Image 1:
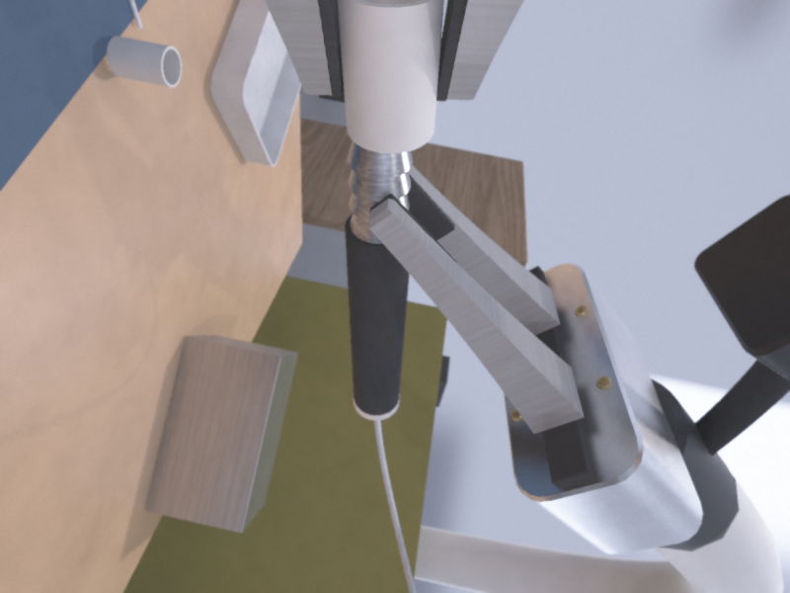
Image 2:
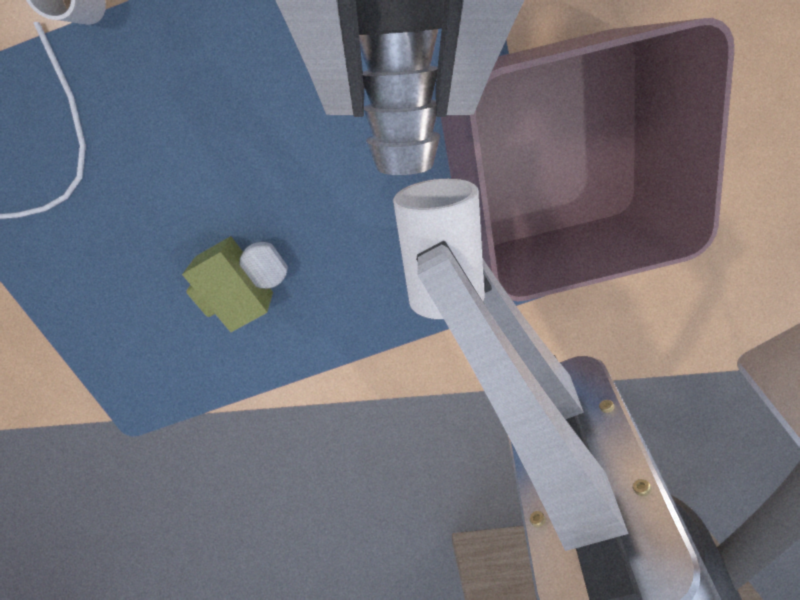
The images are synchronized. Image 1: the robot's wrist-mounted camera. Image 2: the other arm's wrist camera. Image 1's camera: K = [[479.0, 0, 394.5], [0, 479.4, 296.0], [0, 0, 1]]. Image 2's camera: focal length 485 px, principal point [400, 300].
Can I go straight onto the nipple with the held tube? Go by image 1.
No. Swing the held tube's back end 4.4° away from the viewer, pivoting on its leading end. Shift the held tube 2.5 mm to the left and 7.2 mm away from the viewer. Then slide it straight on.
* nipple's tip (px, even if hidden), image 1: [380, 136]
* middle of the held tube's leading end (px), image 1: [390, 128]
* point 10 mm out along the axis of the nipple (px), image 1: [381, 98]
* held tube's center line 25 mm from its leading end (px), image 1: [390, 14]
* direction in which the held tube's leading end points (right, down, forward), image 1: [-0.01, 0.62, 0.78]
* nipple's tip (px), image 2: [404, 166]
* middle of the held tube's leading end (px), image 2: [435, 193]
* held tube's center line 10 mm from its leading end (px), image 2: [439, 230]
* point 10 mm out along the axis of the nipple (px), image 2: [407, 206]
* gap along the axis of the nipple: 6.1 mm
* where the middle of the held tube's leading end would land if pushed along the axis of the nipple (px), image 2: [434, 168]
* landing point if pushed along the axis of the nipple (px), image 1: [389, 151]
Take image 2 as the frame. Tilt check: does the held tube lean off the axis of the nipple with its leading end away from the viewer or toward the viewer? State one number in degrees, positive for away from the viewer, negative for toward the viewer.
-1.5
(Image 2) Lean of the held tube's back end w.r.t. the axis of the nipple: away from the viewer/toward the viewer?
away
